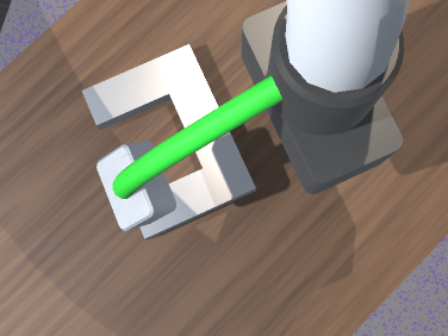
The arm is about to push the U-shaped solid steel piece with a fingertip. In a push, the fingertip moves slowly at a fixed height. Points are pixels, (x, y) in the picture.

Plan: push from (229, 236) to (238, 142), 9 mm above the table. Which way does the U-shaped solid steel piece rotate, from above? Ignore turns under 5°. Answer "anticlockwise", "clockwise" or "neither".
anticlockwise

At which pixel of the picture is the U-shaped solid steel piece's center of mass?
(178, 136)

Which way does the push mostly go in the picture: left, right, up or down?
up
